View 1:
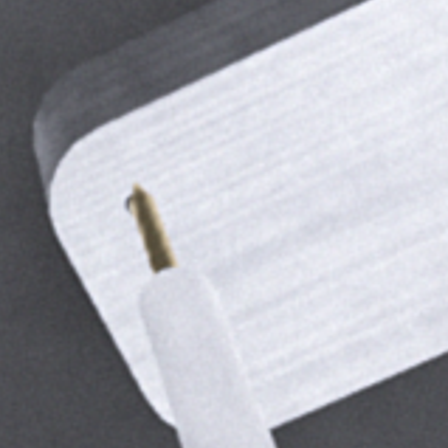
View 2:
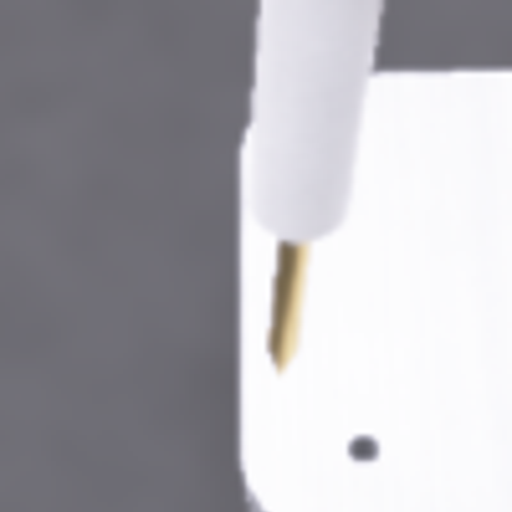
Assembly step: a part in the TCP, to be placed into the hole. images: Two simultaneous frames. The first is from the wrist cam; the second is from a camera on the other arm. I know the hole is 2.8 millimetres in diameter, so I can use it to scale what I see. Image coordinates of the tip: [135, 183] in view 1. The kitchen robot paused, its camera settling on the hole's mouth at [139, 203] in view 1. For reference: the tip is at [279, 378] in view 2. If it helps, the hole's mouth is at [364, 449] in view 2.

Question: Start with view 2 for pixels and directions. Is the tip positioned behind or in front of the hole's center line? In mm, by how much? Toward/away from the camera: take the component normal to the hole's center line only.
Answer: 1.2 mm behind
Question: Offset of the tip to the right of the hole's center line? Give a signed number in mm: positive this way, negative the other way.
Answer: -6.1
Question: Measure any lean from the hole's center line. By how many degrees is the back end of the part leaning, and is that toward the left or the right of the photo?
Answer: 5°, toward the right.
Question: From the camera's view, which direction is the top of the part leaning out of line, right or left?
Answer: Right
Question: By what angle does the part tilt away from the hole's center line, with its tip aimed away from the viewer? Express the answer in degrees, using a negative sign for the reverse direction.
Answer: 0
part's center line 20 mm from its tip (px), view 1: [180, 310]
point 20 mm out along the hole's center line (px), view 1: [174, 310]
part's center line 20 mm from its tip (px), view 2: [300, 186]
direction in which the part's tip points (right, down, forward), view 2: [-0.05, 0.52, 0.85]
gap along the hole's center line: 7.5 mm
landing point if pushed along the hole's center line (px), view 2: [282, 437]
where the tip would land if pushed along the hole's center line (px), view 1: [123, 147]
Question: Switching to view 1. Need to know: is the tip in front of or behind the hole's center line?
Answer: in front
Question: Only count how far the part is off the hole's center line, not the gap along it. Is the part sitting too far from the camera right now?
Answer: No
